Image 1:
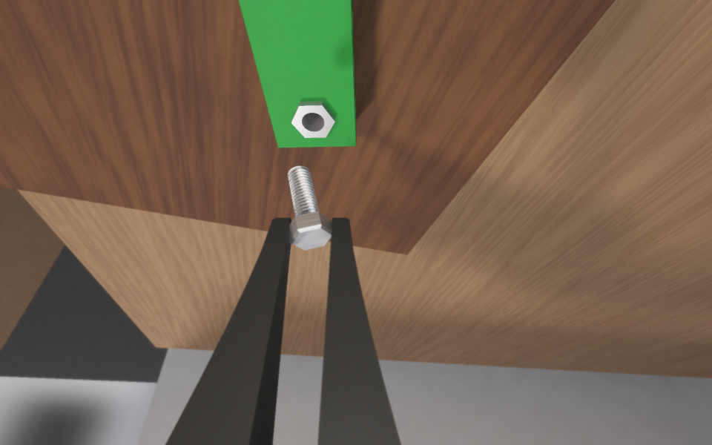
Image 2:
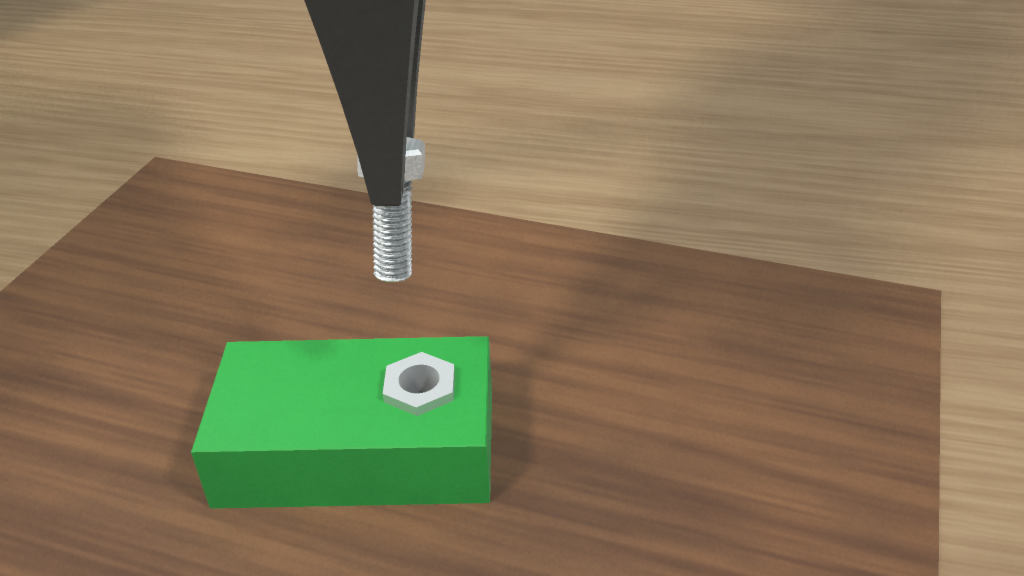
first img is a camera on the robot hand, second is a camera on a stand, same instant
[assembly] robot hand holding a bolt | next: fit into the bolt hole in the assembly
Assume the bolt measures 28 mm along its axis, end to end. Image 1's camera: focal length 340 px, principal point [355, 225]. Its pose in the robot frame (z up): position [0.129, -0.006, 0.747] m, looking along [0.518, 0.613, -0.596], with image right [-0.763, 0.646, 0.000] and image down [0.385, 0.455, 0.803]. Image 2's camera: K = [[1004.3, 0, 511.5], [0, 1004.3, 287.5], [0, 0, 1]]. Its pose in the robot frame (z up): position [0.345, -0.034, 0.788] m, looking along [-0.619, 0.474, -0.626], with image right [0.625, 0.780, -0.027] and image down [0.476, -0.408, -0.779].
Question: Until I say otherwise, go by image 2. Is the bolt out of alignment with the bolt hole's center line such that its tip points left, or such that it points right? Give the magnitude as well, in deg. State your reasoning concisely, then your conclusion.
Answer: Tip at [392, 274]
10 mm back along its center line: [392, 230]
If it were straight, that would be at [387, 235]
The difference has a component of 5.2 px right
At about 4.98 px/mm, that's 5.2 / 4.98 = 1.0 mm
Its back end leans asin(1.0 / 10) = 6° that way, so its tip points left
So: left, 6°
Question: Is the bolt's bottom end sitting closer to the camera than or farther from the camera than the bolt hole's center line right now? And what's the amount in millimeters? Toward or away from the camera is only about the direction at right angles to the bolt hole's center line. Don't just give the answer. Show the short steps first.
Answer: Image 2: tip at [392, 274], bolt hole at [418, 378]
Image 1: tip at [298, 173], bolt hole at [313, 122]
Let g be the gap along the axis, d the offset away from image 2's camera, and s the offset to the right in image 2
s ≈ -2.8 mm
In image 2 it looks 22.0 mm out along the axis: 0.73 g + 0.69 d + 0.01 s = 22.0
In image 1 it looks -2.9 mm across the axis (right is positive): 0.93 d + 0.37 s = -2.9
Solving: g = 32.1 mm, d = -2.0 mm
So: closer, 2.0 mm
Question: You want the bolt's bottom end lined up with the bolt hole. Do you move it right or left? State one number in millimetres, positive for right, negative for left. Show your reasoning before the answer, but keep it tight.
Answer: Tip at [392, 274], bolt hole at [418, 378]
Gap along the axis ≈ 32.2 mm
Pushed straight in, it lands at [407, 386]
Its miss has a component of 12.5 px left
Scale that way ≈ 4.41 px/mm
Offset = 12.5 / 4.41 = 2.8 mm
So: +2.8
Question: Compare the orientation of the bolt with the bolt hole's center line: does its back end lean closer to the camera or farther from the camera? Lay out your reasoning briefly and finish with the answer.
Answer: If it were straight, the bolt would be seen about 53° from end-on
It's seen about 65° from end-on
Its back end leans 65 - 53 = 12° farther from the camera, so its tip points closer to the camera
So: farther
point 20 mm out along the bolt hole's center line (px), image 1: [309, 154]
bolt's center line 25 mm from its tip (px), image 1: [310, 231]
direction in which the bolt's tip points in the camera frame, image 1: [-0.24, -0.81, 0.53]
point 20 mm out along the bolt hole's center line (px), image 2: [411, 312]
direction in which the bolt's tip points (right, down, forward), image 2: [-0.04, 0.90, 0.43]
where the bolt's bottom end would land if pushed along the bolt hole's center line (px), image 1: [306, 117]
